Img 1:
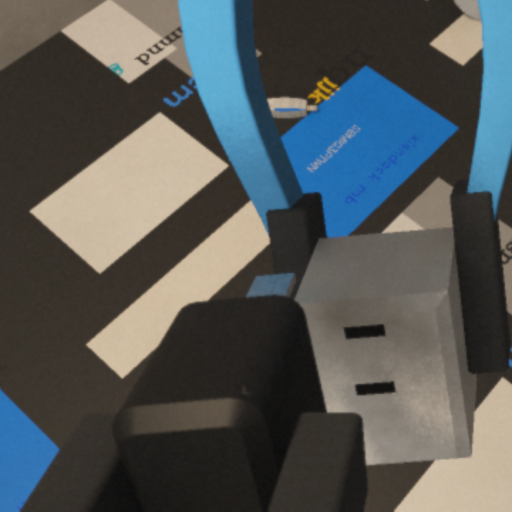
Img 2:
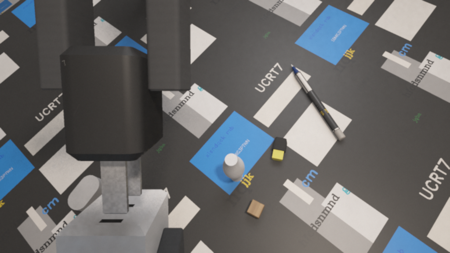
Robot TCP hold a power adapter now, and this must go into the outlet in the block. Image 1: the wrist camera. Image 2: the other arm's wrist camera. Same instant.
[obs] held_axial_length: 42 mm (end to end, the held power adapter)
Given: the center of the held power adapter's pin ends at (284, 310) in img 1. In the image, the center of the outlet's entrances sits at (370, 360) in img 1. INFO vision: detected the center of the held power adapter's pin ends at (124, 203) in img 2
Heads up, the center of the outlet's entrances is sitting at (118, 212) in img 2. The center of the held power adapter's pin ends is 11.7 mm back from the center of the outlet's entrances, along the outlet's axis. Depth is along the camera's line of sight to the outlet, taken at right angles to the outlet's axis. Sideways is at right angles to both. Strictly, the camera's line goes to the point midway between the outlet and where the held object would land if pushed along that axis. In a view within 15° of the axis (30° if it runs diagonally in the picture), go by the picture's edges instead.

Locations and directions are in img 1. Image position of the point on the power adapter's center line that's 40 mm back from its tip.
(207, 495)
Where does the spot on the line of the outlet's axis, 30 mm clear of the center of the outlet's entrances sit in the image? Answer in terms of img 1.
(340, 482)
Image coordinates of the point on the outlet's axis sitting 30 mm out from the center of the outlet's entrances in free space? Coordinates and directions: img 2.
(114, 130)
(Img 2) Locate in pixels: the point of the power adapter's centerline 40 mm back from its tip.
(118, 60)
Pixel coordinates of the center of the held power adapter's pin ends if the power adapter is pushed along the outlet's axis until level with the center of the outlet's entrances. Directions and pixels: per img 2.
(125, 242)
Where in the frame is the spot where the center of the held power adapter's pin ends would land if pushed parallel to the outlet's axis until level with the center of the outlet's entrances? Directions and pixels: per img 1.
(300, 272)
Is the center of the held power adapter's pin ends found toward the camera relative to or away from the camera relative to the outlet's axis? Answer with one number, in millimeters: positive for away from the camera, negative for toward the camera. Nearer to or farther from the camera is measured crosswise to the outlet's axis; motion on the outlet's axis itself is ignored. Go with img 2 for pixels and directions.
-22
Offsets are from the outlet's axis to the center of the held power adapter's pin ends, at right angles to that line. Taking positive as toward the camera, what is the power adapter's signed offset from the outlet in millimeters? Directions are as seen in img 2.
+22 mm
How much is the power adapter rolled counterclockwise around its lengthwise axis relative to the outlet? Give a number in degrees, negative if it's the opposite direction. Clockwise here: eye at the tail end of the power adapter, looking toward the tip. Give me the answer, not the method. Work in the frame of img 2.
+1
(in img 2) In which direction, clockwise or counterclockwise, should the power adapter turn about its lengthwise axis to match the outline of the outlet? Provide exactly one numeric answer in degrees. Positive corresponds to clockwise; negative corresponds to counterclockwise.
+1
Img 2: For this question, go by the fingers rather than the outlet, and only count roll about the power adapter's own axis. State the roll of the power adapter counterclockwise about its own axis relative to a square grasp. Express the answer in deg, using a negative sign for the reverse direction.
+6
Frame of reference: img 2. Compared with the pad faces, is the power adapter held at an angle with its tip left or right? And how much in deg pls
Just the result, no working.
0°
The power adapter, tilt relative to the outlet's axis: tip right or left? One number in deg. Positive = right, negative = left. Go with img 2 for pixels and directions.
0
